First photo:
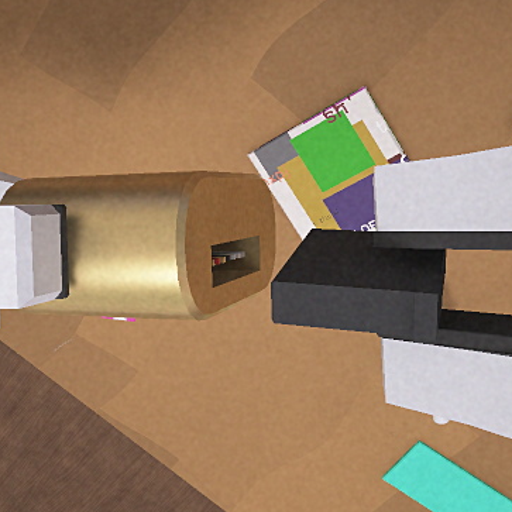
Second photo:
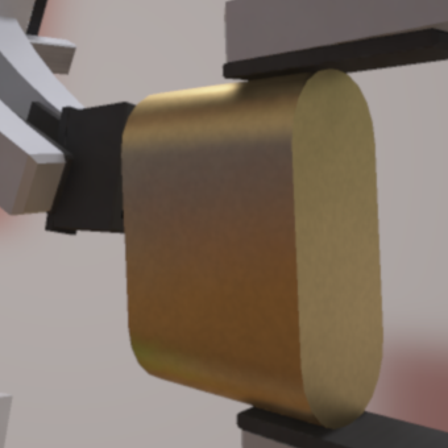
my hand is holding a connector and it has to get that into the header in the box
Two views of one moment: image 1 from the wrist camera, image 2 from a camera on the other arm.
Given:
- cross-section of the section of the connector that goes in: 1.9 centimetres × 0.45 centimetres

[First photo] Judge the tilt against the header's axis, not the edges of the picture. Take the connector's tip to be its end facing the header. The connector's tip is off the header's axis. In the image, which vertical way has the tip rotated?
Up
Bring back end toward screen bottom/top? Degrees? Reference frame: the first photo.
Toward screen top, 3.2°
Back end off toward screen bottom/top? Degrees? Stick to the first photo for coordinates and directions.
Toward screen bottom, 3.2°
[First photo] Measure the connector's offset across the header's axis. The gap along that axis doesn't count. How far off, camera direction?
8.5 mm too close to the camera.
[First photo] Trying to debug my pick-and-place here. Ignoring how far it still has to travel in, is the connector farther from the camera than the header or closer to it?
Closer
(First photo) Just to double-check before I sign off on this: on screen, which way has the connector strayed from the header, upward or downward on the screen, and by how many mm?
Downward, 1.4 mm
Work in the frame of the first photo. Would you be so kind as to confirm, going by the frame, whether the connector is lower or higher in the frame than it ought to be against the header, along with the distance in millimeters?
Lower, 1.4 mm
